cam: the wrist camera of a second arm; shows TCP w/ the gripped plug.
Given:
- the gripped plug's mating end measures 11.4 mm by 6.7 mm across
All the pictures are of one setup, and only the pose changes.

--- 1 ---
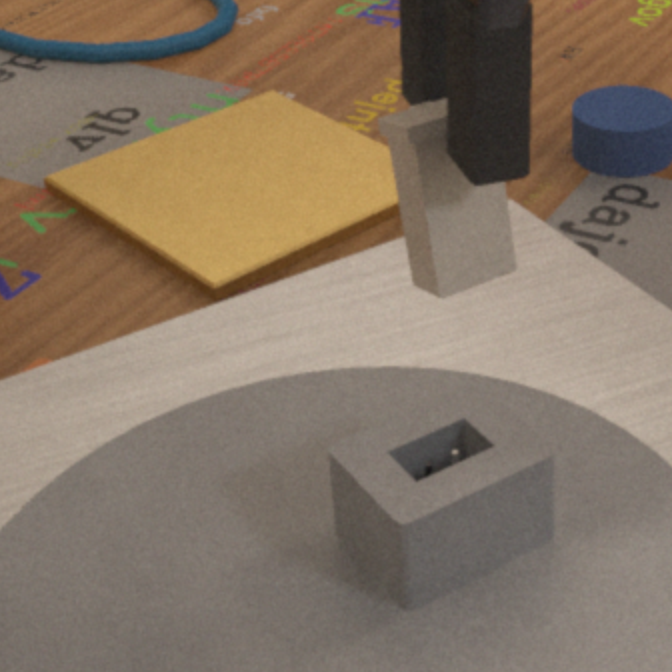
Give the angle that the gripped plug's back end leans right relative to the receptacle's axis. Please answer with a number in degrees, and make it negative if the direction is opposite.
-6

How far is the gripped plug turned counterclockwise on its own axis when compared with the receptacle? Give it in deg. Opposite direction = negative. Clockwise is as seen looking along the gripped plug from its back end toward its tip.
-1

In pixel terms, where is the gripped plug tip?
(465, 279)

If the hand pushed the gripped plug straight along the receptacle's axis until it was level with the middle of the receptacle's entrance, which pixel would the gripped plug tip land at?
(471, 435)

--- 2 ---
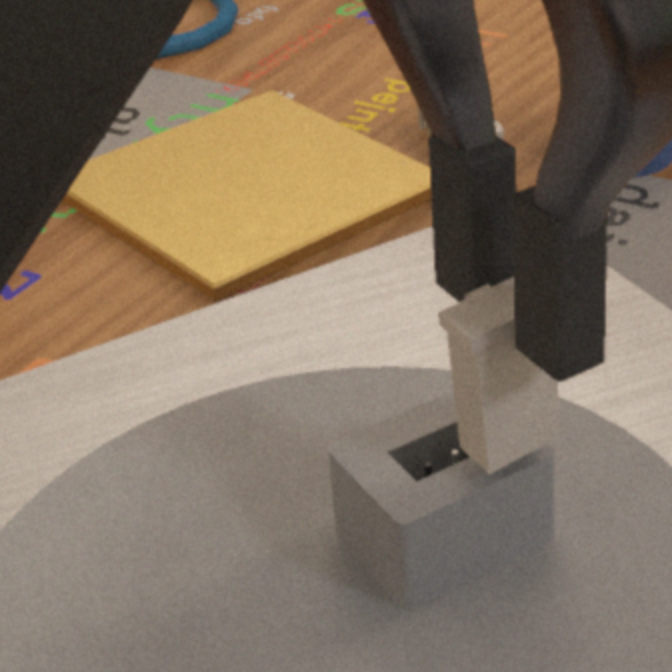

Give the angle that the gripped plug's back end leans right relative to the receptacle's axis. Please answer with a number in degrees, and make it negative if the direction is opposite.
-3

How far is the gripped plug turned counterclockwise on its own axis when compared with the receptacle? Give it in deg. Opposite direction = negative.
0

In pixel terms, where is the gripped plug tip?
(511, 443)

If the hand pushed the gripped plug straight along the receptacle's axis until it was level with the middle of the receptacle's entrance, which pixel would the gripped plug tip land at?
(511, 457)

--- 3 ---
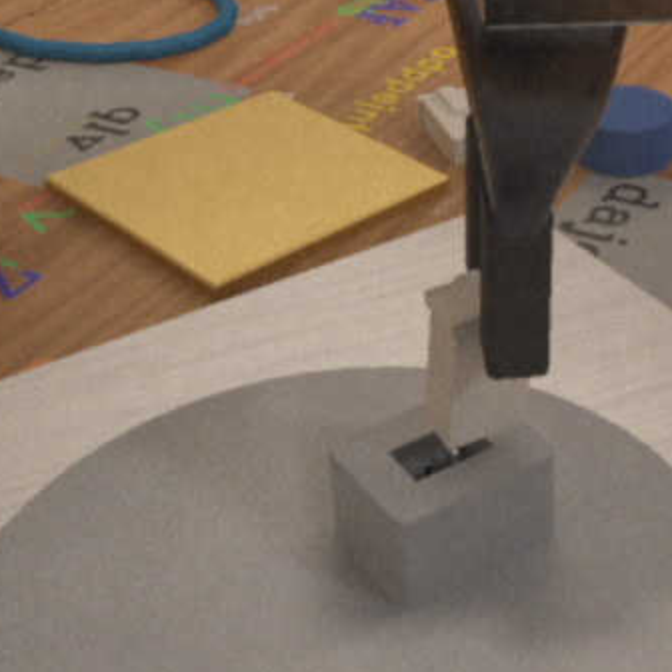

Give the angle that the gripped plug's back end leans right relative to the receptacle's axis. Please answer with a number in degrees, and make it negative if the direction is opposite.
4

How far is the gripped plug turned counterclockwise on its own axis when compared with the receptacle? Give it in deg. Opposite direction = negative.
-4

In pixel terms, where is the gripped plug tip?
(475, 420)

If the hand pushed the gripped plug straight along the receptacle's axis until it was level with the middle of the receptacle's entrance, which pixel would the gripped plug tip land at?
(475, 442)
